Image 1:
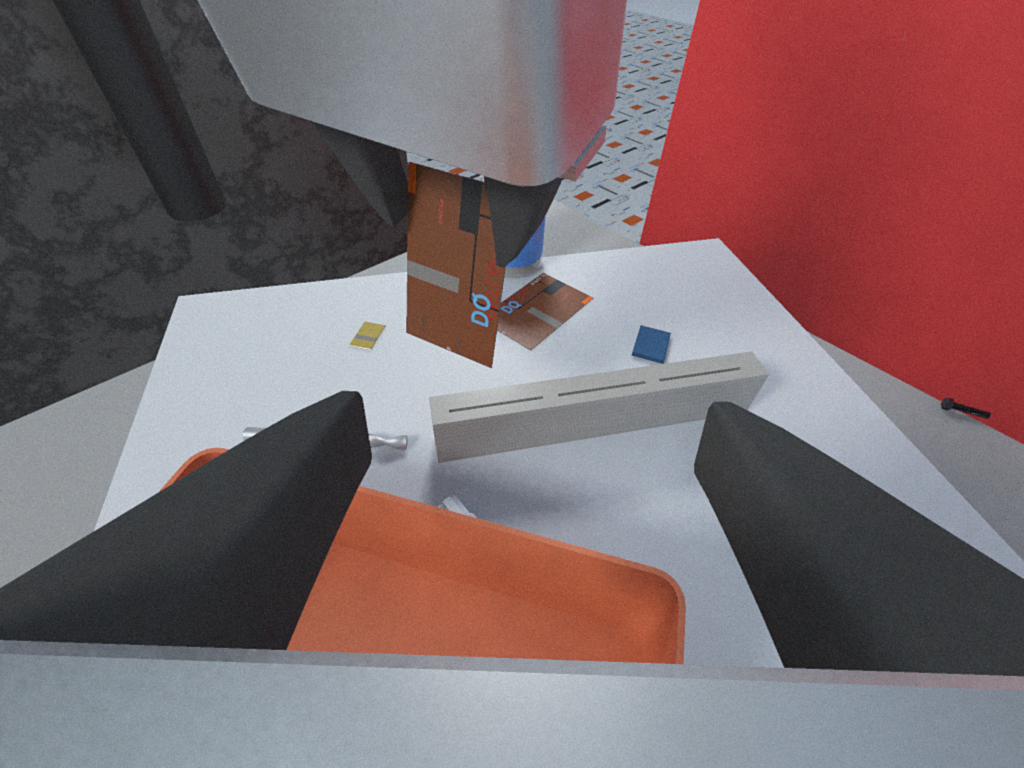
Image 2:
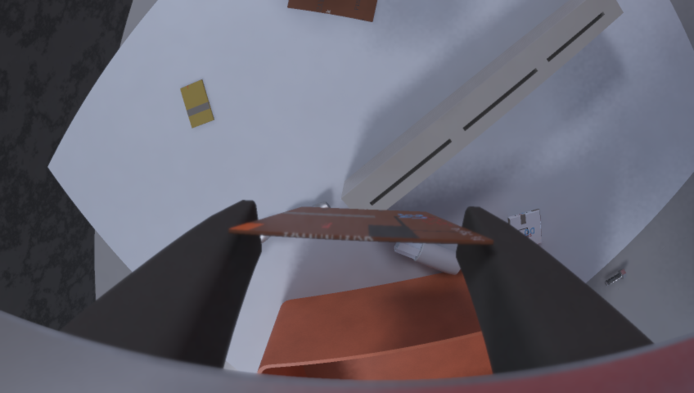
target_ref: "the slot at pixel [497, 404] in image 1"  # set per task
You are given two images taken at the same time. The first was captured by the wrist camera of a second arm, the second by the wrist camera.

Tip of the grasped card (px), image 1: [447, 350]
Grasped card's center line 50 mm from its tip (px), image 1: [454, 257]
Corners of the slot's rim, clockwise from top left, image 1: [449, 409], [542, 395], [543, 398], [449, 412]
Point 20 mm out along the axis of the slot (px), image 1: [497, 380]
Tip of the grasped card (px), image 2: [363, 210]
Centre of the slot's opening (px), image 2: [410, 172]
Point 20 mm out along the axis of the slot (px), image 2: [416, 181]
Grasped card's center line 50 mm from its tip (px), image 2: [362, 221]
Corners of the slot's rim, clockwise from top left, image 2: [369, 202], [449, 138], [451, 141], [372, 205]
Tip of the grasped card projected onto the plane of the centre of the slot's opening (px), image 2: [363, 187]
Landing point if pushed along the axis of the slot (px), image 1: [452, 397]
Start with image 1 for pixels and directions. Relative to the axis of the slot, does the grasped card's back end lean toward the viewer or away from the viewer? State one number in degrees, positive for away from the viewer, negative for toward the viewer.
13
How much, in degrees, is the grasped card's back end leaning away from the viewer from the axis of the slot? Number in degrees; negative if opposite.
13
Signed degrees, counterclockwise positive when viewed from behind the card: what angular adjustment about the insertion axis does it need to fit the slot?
+42
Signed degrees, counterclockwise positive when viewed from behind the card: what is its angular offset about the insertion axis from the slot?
-42
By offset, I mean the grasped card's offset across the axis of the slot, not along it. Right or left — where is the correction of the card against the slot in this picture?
Right
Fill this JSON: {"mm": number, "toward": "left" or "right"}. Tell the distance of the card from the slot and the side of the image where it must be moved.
{"mm": 25, "toward": "right"}
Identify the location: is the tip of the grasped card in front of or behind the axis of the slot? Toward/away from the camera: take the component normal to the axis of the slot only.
Behind
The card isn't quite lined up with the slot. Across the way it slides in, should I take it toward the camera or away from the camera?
toward
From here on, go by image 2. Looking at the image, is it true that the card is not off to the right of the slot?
Yes
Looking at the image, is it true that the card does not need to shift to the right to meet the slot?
No
